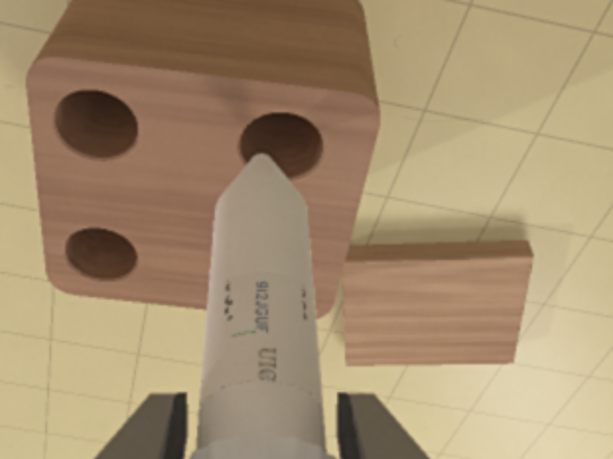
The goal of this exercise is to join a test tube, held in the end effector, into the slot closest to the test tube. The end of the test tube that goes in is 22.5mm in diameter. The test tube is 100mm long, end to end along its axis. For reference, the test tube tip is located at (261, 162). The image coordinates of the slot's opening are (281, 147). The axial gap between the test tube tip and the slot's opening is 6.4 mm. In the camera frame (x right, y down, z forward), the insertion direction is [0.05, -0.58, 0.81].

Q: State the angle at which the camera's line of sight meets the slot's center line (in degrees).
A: 38

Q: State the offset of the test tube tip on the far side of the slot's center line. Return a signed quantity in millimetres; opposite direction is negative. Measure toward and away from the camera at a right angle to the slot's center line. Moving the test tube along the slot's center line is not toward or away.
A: 0

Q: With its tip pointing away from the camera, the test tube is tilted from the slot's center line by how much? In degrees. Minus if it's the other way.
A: 1

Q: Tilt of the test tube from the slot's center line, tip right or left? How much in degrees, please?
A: 3° left

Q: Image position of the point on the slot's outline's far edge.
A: (278, 179)

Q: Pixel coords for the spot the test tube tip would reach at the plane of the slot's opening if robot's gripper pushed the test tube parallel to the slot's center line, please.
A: (262, 147)

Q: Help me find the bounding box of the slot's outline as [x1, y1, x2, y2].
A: [239, 113, 323, 179]

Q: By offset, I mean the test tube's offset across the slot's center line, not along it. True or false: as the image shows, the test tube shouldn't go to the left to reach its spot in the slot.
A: True

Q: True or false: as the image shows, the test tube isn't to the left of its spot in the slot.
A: False

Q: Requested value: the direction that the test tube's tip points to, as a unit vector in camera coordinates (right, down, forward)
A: [0.00, -0.57, 0.82]

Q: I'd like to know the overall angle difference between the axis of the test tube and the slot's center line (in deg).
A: 3
